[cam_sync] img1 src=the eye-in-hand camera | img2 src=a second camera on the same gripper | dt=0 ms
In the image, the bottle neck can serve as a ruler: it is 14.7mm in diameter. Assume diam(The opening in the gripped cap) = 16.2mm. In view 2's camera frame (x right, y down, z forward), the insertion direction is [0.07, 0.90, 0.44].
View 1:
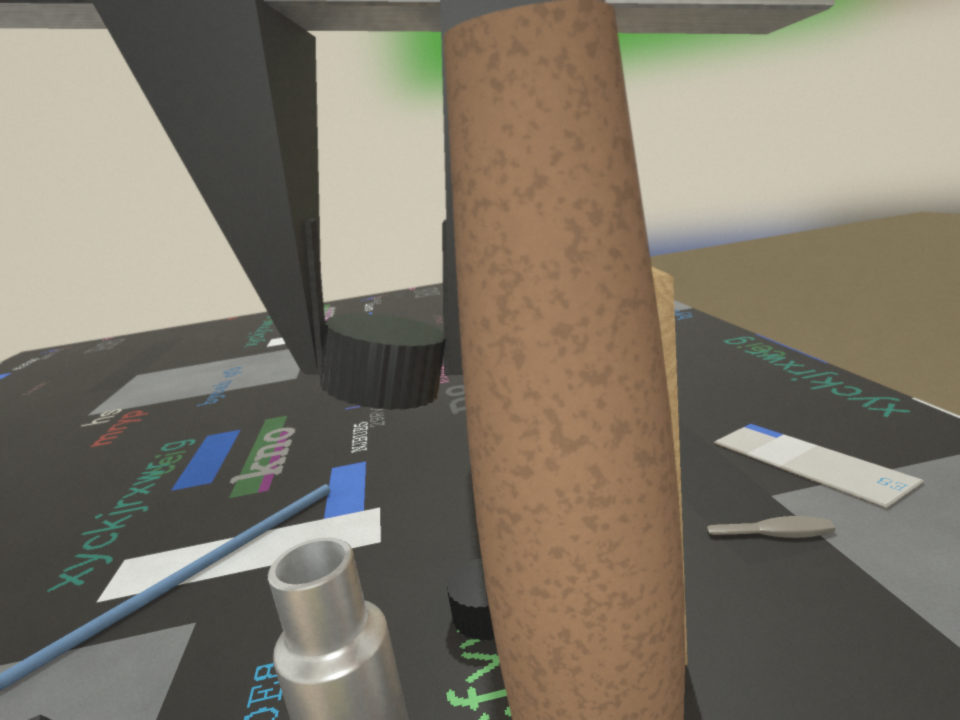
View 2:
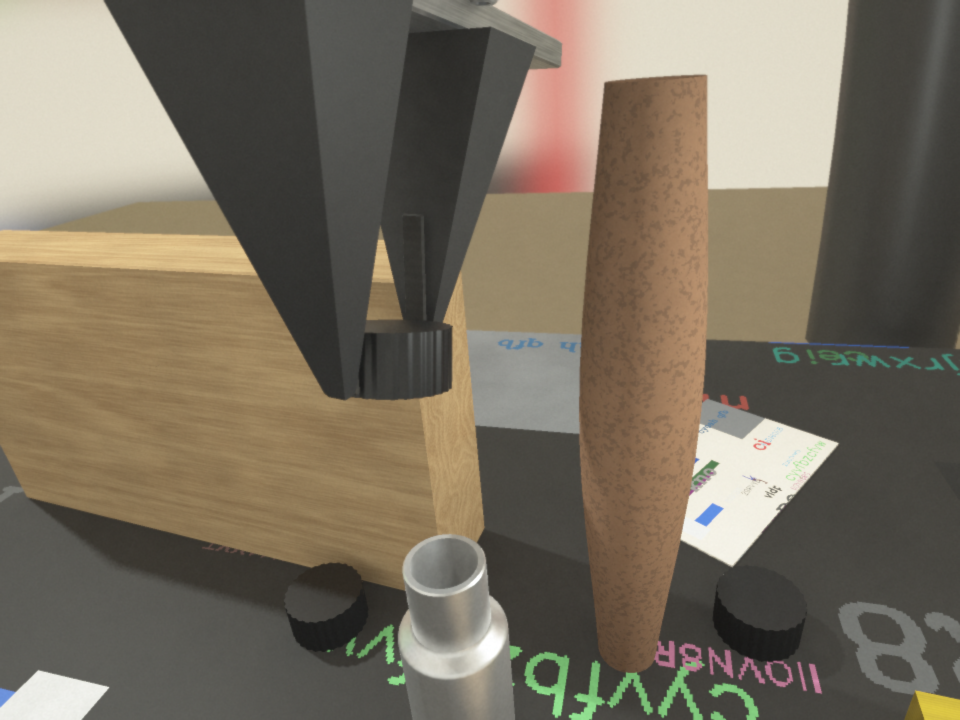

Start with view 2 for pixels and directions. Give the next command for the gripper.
Tilt the gripped cap's rear end 8° left and 15° to the near side, pivoting on its bottom. Shift the gripped cap 4.4 mm right and 20.8 mm to the near side. Then push it straight on.
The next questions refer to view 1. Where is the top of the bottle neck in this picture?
(310, 561)
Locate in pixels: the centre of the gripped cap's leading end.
(379, 387)
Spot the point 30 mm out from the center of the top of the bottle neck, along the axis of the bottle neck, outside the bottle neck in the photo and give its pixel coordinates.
(269, 404)
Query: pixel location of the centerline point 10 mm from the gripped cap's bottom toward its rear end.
(386, 335)
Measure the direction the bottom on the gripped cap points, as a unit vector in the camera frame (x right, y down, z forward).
[-0.16, 0.95, 0.27]
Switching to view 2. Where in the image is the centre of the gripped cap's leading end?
(393, 386)
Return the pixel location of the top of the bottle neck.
(444, 562)
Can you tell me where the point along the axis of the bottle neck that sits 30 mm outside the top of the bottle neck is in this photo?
(424, 416)
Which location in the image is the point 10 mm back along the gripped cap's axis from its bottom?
(393, 333)
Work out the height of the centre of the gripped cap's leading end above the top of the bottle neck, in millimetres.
25.1 mm
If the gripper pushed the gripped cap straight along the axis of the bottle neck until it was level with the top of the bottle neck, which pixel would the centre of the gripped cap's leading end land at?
(410, 493)
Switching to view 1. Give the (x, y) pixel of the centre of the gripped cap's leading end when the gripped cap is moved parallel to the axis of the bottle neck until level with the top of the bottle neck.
(403, 504)
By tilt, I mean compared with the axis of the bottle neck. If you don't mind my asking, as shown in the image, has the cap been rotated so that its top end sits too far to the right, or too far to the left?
Its top end sits 17° too far to the right.
